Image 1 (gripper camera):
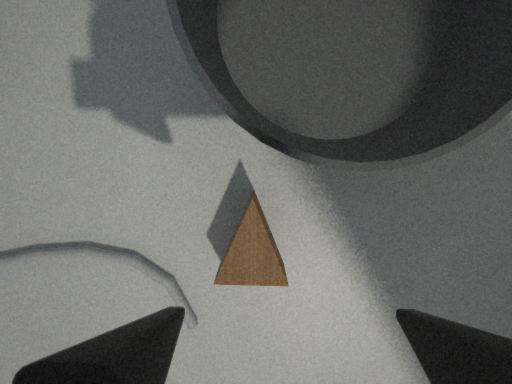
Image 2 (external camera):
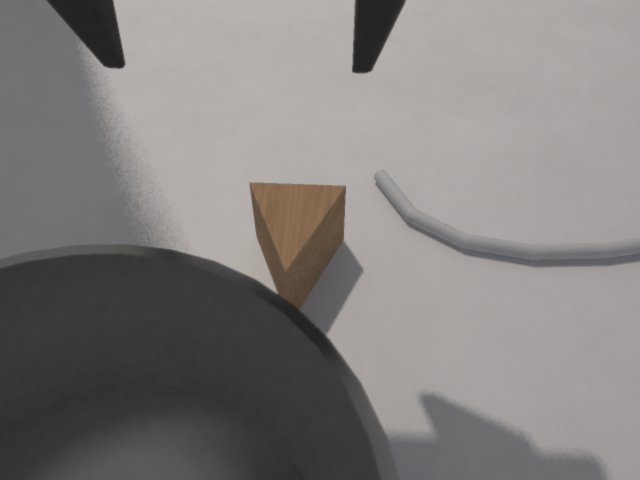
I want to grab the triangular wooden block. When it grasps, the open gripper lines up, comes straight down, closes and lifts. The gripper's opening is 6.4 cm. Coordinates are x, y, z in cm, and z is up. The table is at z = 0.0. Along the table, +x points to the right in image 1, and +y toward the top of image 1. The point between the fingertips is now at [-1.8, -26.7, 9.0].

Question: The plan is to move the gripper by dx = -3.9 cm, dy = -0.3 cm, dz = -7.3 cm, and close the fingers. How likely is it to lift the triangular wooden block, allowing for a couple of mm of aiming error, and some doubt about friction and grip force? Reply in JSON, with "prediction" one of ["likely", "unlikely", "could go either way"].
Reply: {"prediction": "unlikely"}

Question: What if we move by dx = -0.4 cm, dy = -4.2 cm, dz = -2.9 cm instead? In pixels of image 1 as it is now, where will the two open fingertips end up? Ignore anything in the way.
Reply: [195, 367] and [349, 369]

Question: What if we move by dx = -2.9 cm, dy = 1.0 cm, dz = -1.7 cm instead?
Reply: [114, 259] and [295, 260]

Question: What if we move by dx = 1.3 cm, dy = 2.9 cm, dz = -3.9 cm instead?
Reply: [236, 196] and [391, 197]

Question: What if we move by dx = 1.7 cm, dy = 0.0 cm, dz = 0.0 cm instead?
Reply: [241, 312] and [452, 314]
